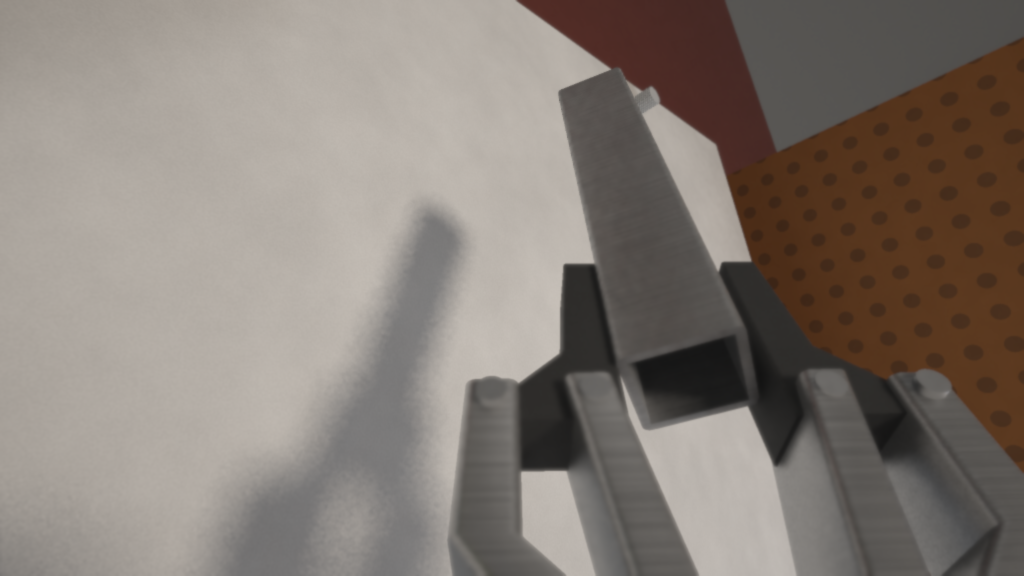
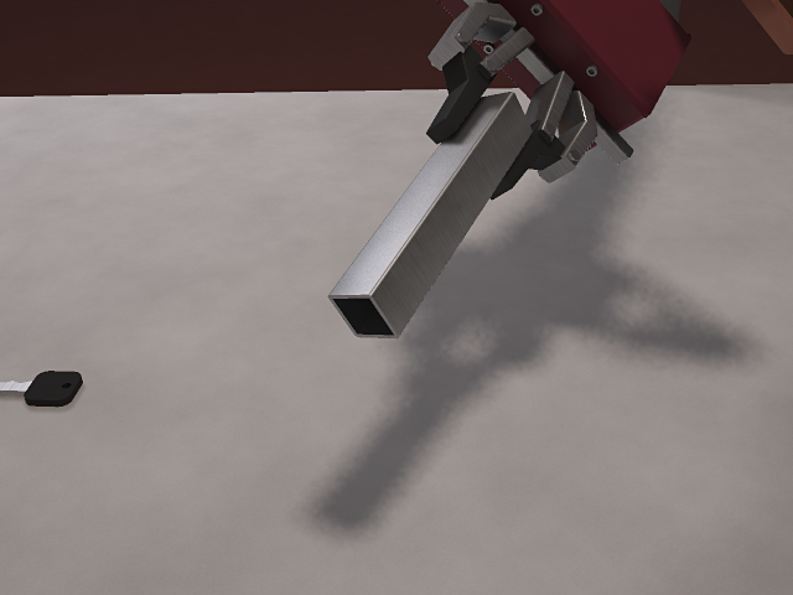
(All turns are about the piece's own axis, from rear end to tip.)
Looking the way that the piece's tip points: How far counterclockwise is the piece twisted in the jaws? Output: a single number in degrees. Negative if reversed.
+22
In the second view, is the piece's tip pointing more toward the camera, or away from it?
toward
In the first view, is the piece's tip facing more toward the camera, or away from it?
away
